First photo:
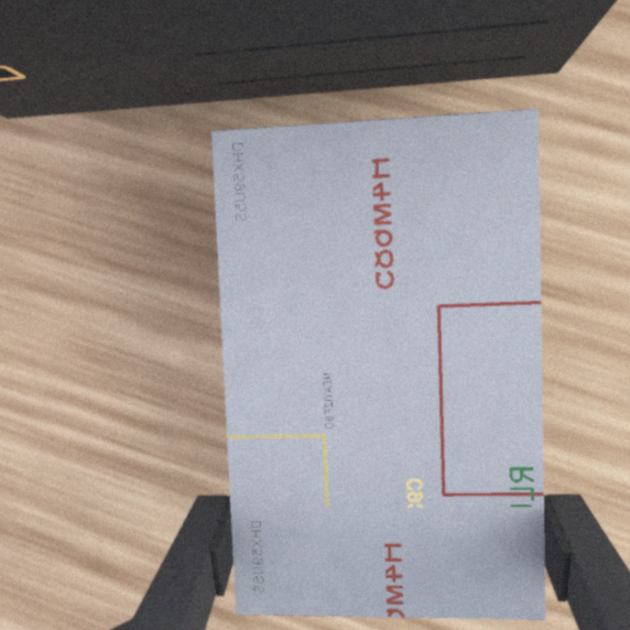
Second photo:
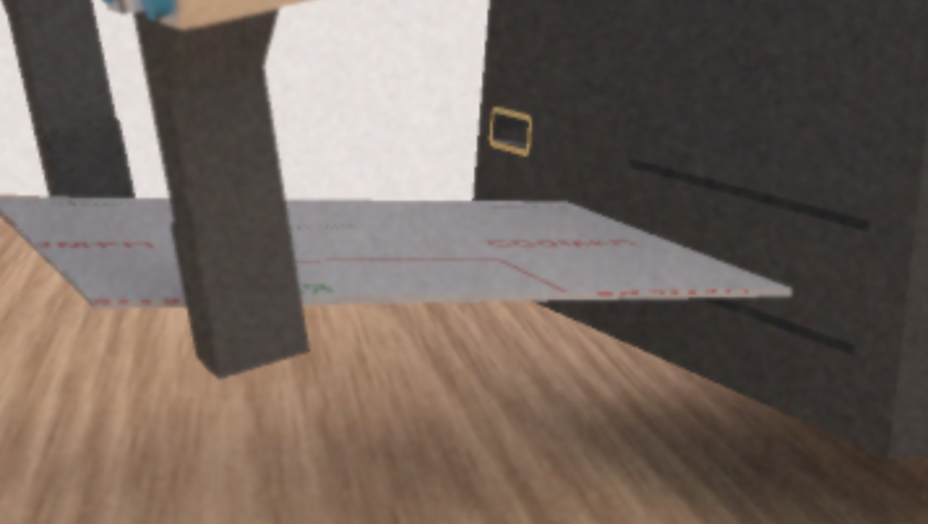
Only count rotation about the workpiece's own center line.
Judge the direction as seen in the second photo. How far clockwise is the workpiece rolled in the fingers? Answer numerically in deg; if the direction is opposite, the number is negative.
0
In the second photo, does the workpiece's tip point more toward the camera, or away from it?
Away
